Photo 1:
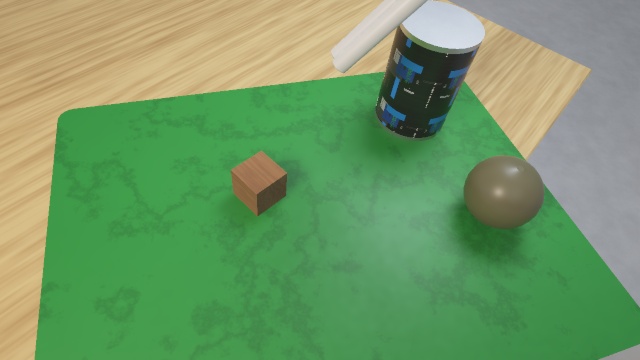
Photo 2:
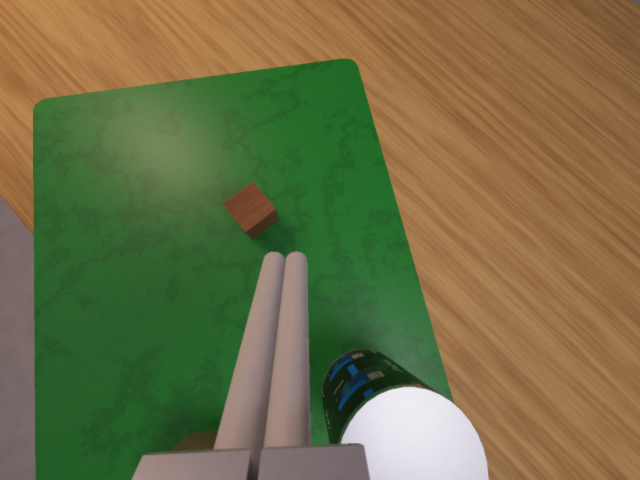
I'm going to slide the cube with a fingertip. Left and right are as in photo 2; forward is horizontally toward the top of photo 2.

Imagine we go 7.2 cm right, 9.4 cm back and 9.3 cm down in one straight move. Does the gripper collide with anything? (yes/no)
yes
